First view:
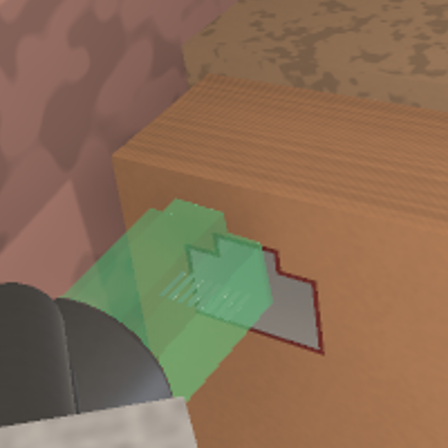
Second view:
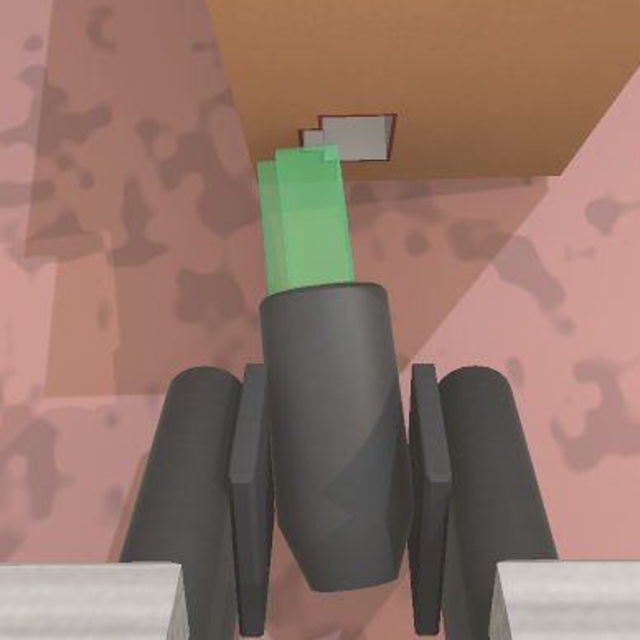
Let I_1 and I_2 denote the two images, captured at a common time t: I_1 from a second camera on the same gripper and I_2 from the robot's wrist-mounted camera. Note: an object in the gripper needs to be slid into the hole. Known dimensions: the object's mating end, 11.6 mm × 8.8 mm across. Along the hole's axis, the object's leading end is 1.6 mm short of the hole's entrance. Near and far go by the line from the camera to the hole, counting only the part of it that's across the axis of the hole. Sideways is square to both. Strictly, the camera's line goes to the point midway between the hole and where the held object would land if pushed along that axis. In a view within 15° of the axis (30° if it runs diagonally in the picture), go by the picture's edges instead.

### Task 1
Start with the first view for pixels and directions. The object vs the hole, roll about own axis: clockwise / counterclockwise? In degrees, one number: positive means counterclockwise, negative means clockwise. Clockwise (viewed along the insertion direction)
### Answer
0

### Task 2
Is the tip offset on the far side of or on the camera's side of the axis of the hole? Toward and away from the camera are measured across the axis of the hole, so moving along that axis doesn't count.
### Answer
Camera's side

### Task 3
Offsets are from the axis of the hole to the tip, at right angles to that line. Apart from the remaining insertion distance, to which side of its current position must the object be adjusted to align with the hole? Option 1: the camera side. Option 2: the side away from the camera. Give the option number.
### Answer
2

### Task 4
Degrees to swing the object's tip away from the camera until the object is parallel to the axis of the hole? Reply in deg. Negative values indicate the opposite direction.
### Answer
+6

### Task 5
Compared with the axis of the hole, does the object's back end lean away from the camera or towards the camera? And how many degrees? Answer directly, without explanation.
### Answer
6° away

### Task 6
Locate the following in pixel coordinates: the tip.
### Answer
[212, 251]

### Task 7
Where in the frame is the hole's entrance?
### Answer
[252, 297]

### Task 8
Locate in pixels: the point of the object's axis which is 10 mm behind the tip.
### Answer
[144, 323]

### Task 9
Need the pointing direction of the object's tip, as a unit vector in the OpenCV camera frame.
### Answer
[0.67, -0.54, 0.51]

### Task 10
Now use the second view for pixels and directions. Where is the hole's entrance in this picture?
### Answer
[356, 139]

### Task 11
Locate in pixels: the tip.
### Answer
[308, 162]

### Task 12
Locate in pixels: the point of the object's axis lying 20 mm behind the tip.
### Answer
[327, 342]

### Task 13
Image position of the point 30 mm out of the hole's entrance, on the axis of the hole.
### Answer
[367, 424]

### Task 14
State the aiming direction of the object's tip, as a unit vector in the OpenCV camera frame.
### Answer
[-0.12, -0.95, 0.30]

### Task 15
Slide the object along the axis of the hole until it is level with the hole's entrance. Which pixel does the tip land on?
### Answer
[307, 149]

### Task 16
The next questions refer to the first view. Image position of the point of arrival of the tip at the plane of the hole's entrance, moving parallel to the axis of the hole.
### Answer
[221, 242]
